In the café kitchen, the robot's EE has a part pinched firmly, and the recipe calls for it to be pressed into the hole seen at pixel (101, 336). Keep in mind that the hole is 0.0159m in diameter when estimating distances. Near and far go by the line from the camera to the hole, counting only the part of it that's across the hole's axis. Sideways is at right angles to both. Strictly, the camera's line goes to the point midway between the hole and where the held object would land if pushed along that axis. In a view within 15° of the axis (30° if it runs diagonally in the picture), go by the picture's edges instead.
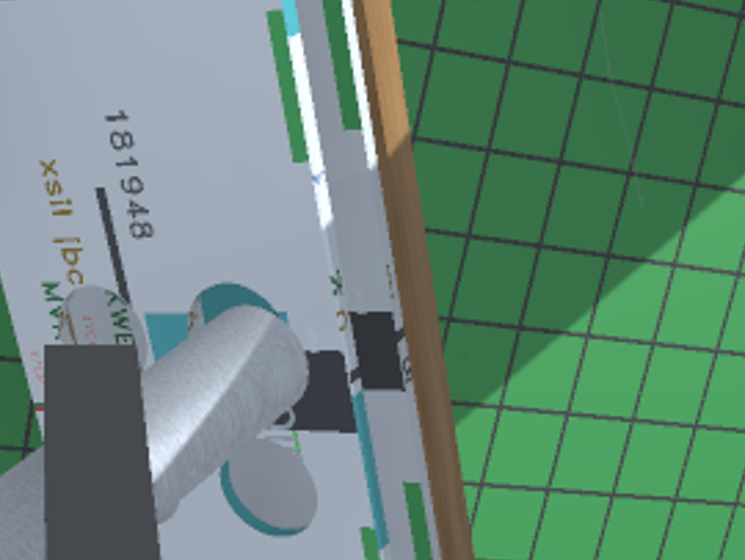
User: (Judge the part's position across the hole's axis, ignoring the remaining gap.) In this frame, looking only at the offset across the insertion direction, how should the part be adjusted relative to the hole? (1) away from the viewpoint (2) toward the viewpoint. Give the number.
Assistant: 1
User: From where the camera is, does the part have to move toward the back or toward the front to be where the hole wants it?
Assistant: back
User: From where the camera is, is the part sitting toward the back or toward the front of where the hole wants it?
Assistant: front
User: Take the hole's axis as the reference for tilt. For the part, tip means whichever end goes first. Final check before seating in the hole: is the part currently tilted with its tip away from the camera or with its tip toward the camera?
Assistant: It is tilted with its tip 4° toward the camera.
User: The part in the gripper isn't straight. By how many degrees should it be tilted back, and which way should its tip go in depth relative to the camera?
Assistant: 4°, tip away from the camera
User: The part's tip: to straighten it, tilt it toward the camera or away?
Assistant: Away, by 4°.
